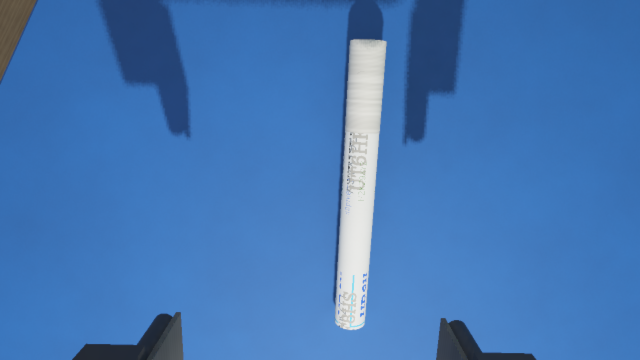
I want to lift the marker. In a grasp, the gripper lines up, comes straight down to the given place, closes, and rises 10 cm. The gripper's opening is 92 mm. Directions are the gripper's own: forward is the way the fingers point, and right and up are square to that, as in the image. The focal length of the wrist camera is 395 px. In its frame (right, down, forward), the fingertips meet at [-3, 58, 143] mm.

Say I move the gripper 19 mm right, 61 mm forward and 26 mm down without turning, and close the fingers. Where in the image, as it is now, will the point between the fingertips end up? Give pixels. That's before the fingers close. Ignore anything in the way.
[346, 311]

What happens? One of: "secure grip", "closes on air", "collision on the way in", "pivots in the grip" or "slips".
secure grip
